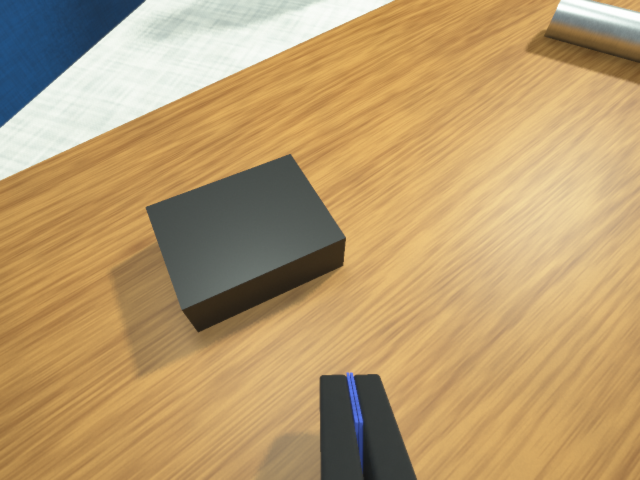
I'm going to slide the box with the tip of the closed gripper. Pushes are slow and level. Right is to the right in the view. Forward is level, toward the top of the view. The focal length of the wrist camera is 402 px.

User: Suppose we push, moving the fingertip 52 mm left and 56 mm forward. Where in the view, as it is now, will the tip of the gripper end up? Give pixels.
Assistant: (217, 254)

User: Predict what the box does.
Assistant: It slides, and turns clockwise by about 35° (seen from above).
